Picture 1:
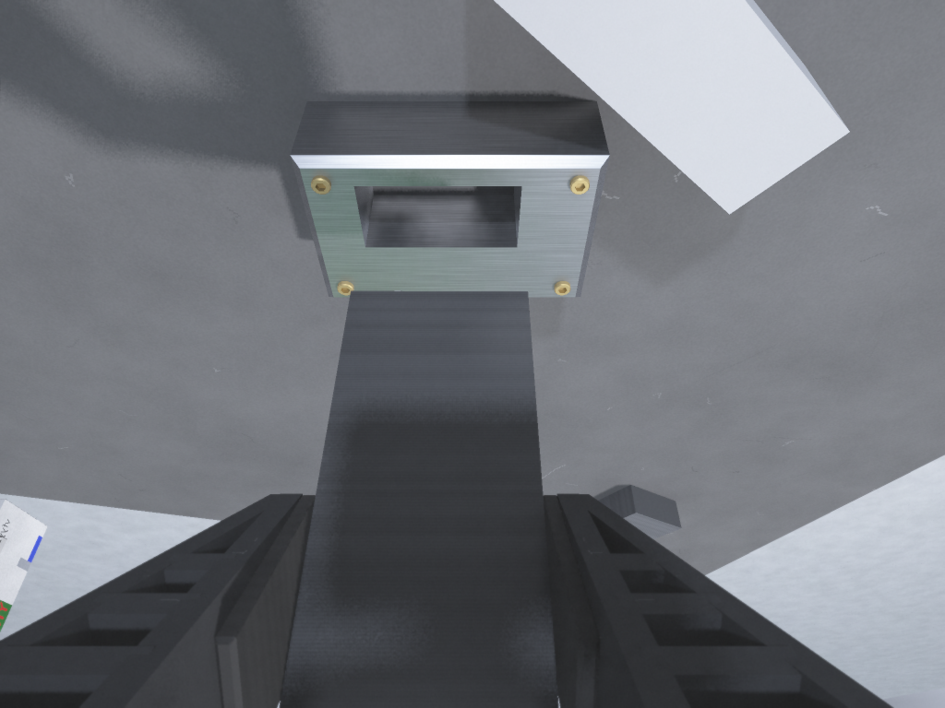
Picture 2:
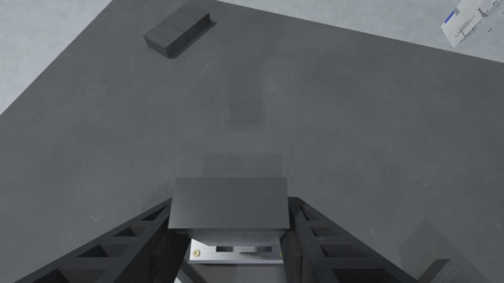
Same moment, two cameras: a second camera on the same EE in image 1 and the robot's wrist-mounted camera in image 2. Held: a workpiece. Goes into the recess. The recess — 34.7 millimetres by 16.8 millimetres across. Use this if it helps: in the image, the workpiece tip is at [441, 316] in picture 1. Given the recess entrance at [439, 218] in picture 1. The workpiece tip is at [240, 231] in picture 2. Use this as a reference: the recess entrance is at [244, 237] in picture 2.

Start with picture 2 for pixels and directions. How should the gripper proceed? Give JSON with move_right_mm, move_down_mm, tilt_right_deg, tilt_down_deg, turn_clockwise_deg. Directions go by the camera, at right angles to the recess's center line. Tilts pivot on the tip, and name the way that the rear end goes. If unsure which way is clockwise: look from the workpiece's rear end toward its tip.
{"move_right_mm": 1.2, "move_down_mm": 0.1, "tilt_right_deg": 0, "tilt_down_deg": 0, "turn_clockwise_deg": 0}
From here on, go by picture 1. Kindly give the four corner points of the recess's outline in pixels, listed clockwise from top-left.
[354, 186], [521, 186], [517, 247], [365, 247]
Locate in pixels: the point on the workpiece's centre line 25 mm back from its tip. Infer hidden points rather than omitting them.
[435, 431]
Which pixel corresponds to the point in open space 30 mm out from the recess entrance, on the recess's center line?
[434, 322]
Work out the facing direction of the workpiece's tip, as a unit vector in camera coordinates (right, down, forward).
[0.00, -0.79, 0.61]
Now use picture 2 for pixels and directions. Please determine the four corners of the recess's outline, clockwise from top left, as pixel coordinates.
[217, 223], [271, 223], [272, 252], [215, 252]
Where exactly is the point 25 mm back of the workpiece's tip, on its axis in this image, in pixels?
[237, 224]
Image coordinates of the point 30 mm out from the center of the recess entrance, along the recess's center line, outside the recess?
[242, 231]
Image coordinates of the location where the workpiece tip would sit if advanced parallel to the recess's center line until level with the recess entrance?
[242, 237]
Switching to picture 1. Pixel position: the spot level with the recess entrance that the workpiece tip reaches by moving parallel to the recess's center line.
[445, 218]
